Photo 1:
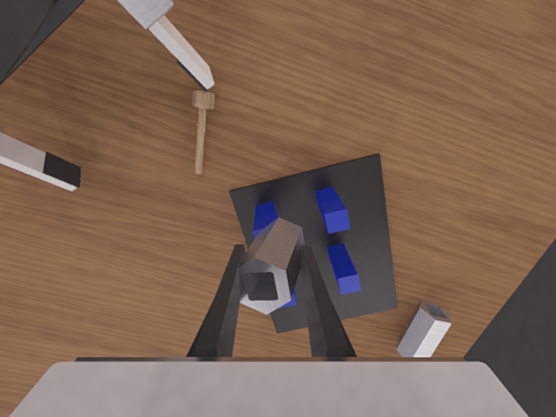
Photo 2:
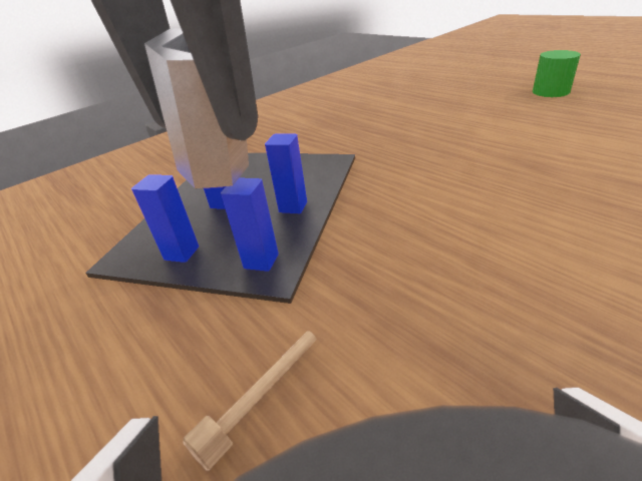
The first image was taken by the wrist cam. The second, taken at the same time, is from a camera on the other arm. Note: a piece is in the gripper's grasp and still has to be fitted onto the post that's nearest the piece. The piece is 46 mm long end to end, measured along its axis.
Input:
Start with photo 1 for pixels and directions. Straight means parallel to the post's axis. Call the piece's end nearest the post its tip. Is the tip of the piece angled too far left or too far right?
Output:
Too far right
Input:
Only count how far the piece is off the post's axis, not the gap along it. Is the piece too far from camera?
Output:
No
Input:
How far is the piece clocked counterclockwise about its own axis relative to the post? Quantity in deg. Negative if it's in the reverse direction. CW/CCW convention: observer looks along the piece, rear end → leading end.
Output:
-3
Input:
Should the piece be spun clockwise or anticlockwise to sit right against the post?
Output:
anticlockwise
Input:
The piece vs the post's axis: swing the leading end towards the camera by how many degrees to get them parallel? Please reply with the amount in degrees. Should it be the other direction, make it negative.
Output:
5
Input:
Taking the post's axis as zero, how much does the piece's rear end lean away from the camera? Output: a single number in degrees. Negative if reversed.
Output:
-5
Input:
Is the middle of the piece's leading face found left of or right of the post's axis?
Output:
Right
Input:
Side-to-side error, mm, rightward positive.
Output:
9.4 mm
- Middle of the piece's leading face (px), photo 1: (283, 240)
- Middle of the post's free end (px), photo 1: (266, 238)
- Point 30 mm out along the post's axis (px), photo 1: (265, 268)
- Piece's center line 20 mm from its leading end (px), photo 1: (274, 257)
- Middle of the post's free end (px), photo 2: (241, 186)
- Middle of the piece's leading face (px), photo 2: (213, 168)
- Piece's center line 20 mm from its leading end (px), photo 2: (205, 121)
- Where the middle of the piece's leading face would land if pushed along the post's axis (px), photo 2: (218, 185)
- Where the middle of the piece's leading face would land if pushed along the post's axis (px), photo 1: (282, 233)
